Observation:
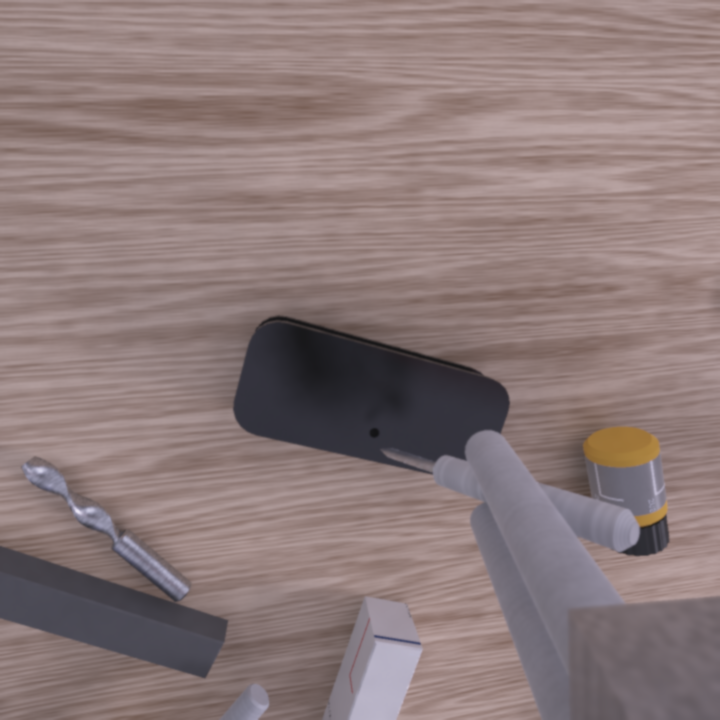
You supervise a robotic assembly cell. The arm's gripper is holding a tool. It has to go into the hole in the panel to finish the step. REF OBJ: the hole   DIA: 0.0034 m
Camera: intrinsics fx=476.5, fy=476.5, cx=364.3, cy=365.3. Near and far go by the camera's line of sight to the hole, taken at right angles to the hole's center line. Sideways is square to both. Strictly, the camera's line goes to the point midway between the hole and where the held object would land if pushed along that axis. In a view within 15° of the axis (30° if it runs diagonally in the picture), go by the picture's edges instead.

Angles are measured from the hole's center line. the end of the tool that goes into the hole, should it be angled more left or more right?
right
